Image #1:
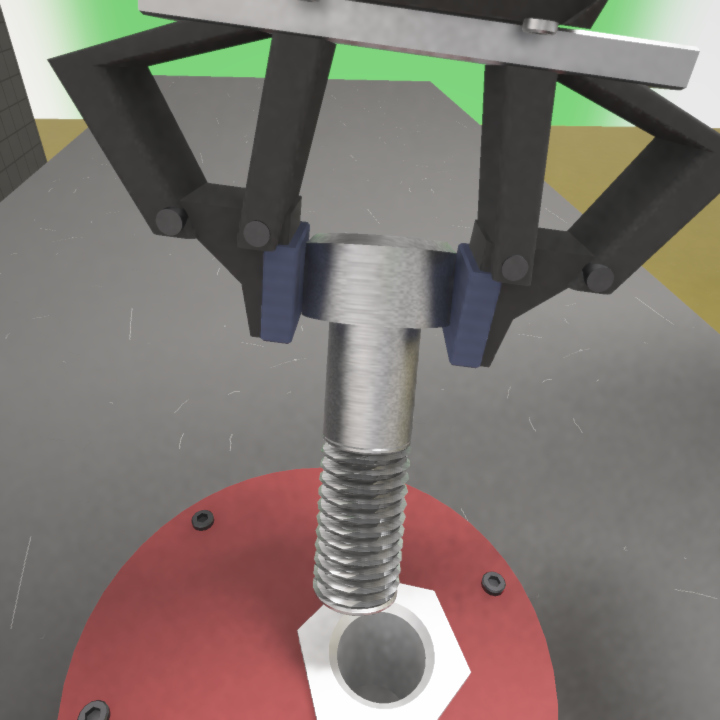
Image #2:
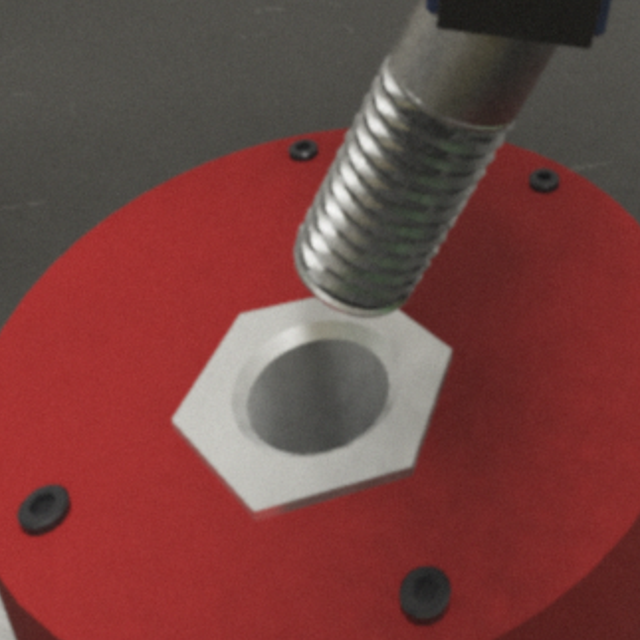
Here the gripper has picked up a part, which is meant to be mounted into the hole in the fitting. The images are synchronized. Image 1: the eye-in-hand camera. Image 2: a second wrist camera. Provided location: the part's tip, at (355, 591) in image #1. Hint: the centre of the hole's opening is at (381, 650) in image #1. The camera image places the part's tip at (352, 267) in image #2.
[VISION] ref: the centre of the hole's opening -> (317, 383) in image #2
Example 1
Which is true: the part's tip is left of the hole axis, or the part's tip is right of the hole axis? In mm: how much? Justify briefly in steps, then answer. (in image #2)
Tip at (352, 267), hole at (317, 383)
Gap along the axis ≈ 16.3 mm
Pushed straight in, it lands at (360, 347)
Its miss has a component of 46.4 px right
Scale that way ≈ 6.58 px/mm
Offset = 46.4 / 6.58 = 7.1 mm
So: 7.1 mm right
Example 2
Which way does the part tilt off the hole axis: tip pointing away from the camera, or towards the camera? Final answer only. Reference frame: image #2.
away
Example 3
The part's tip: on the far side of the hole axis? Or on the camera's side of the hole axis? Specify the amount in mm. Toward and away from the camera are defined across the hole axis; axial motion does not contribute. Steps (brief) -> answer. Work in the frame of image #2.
Image #2: tip at (352, 267), hole at (317, 383)
Image #1: tip at (355, 591), hole at (381, 650)
Let g be the gap along the axis, d the offset away from image #2's camera, and s the offset to the right in image #2
s ≈ 7.0 mm
In image #2 it looks 14.9 mm out along the axis: 0.68 g + 0.73 d - 0.02 s = 14.9
In image #1 it looks -7.7 mm across the axis (right is positive): -0.92 d - 0.39 s = -7.7
Solving: g = 16.3 mm, d = 5.4 mm
So: 5.4 mm to the far side
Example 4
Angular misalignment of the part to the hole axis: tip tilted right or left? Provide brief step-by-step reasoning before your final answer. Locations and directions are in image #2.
Tip at (352, 267)
30 mm back along its center line: (433, 120)
If it were straight, that would be at (336, 97)
The difference has a component of 92.3 px right
At about 7.24 px/mm, that's 92.3 / 7.24 = 12.7 mm
Its top leans asin(12.7 / 30) = 25° that way, so its tip points left
So: left
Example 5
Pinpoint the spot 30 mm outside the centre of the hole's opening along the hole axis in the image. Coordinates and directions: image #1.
(390, 580)
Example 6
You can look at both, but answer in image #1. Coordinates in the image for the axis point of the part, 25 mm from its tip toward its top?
(363, 488)
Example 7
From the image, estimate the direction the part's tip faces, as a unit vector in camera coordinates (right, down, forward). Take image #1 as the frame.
[-0.07, 0.98, 0.17]
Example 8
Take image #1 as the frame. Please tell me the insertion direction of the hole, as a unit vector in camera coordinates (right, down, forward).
[-0.04, 0.80, 0.59]
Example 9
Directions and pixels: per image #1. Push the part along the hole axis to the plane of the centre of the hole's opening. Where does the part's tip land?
(353, 627)
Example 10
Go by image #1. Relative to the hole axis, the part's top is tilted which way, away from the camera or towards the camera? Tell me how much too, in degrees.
27° away
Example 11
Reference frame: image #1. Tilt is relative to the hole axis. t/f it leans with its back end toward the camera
false
